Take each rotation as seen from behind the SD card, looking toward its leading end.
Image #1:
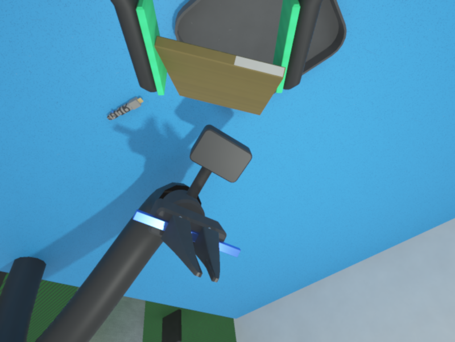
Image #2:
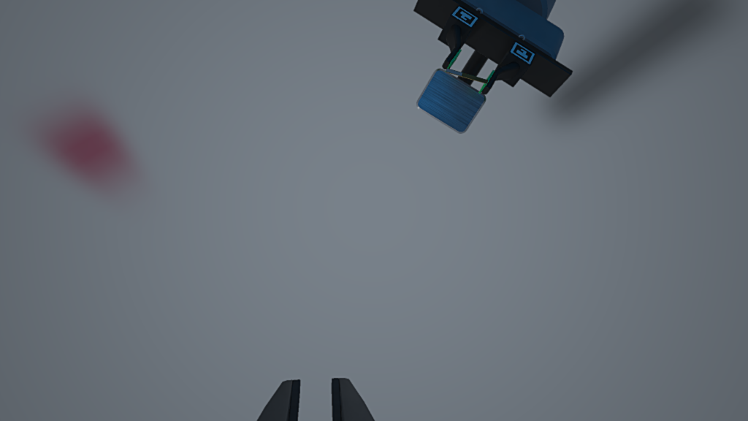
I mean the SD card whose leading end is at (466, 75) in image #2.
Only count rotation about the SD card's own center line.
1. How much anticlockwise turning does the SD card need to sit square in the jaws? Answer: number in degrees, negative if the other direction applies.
15.1
